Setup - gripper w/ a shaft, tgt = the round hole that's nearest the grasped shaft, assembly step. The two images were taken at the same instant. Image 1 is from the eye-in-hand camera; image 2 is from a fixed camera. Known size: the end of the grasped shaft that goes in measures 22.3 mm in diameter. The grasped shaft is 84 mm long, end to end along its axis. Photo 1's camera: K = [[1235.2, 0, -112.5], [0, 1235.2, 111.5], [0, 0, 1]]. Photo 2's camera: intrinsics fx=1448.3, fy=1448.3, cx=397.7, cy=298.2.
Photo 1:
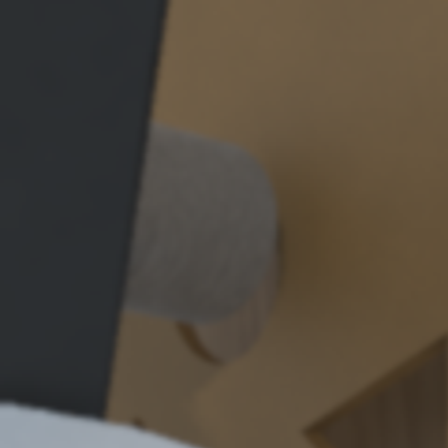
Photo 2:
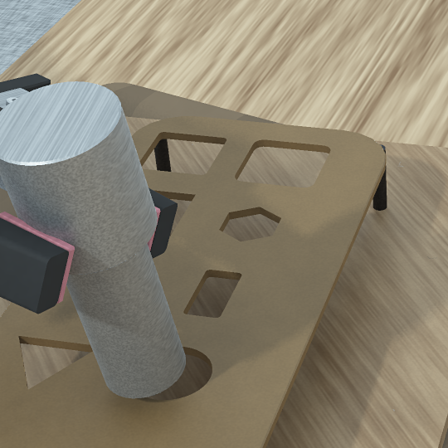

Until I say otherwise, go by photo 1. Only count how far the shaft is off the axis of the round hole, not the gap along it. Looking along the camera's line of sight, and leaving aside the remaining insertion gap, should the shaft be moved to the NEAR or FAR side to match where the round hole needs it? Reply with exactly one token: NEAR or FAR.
FAR
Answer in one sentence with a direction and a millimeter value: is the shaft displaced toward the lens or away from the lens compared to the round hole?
It is displaced 6.2 mm toward the lens.
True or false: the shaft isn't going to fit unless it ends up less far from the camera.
False
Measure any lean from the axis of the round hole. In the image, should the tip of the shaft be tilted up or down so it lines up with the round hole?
up
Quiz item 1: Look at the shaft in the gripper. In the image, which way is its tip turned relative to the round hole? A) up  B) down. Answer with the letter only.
B
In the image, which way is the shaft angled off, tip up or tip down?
Tip down
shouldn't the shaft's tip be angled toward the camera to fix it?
yes
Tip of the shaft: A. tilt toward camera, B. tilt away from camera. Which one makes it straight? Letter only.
A
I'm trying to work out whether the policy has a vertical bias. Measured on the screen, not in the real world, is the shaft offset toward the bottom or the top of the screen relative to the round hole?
Top
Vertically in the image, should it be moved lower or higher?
Lower
